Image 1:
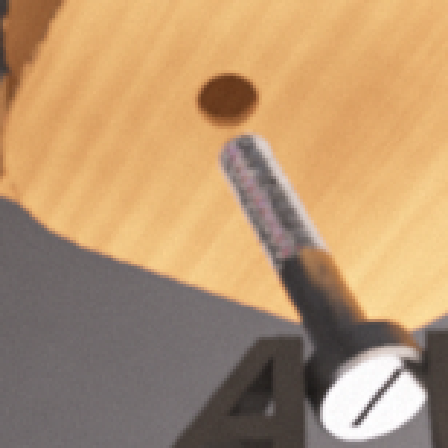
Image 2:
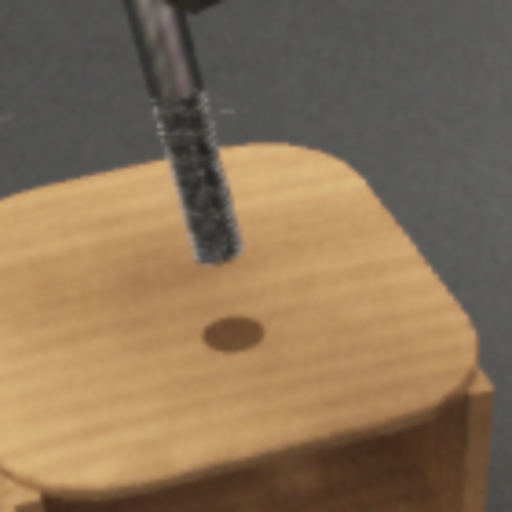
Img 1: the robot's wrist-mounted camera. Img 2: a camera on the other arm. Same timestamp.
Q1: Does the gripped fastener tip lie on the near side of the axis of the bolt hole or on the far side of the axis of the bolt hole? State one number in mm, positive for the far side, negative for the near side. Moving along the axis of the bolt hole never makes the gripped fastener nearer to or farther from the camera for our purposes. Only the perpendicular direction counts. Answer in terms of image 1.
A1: -1
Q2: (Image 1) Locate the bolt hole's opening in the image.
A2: (227, 101)
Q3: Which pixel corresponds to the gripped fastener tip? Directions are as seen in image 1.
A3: (242, 154)
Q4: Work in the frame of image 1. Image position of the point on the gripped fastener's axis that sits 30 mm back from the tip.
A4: (341, 335)
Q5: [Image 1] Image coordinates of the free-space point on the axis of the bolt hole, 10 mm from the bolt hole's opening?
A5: (237, 152)
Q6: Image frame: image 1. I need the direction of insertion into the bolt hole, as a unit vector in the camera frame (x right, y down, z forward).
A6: [-0.17, -0.73, 0.67]
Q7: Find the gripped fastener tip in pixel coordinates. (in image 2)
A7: (219, 255)
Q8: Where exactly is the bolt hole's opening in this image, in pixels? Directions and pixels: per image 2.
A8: (233, 334)
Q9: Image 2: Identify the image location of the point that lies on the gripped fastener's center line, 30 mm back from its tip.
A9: (154, 7)
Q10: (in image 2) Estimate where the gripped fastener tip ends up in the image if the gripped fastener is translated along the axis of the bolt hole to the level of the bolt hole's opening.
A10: (227, 335)
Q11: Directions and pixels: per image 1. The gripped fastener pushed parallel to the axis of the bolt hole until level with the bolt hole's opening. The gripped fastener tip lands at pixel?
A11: (231, 96)
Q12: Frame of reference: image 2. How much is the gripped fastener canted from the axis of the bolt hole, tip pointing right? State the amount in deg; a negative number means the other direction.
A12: 8
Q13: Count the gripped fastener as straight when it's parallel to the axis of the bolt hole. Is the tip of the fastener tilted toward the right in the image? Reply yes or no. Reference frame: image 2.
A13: yes
